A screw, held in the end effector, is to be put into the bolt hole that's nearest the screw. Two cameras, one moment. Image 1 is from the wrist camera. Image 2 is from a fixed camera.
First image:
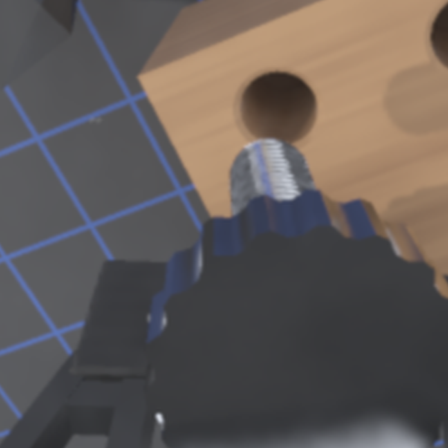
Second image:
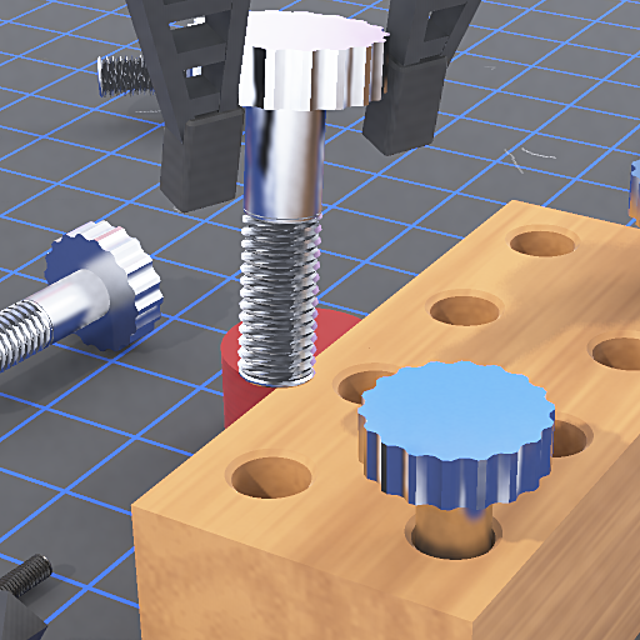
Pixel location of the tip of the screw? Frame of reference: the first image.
x=269, y=176

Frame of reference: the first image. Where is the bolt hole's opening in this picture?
x=278, y=111

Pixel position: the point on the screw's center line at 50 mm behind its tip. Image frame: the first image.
x=306, y=359

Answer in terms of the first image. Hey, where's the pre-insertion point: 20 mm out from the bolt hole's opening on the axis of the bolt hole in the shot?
x=271, y=159

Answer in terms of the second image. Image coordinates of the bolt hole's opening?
x=271, y=473

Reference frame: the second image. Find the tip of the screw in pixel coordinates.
x=276, y=374

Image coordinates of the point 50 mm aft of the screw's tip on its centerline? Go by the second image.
x=288, y=49

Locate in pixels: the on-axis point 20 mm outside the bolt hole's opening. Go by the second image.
x=267, y=363

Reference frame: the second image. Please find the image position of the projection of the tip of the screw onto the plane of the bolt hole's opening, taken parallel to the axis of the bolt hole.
x=279, y=481

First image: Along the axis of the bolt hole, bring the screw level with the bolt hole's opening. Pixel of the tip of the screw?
x=276, y=127

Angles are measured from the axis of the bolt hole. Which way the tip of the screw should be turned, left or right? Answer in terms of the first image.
It should be turned to the right.

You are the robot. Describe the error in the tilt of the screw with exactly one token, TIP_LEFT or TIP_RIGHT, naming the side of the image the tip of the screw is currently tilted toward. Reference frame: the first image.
TIP_LEFT

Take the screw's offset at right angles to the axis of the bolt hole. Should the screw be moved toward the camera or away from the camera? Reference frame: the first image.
toward the camera

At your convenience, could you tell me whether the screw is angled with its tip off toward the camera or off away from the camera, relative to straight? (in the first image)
Away

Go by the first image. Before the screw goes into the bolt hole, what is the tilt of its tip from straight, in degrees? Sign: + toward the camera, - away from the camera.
-6°

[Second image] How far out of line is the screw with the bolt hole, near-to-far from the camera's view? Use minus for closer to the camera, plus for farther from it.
-3 mm
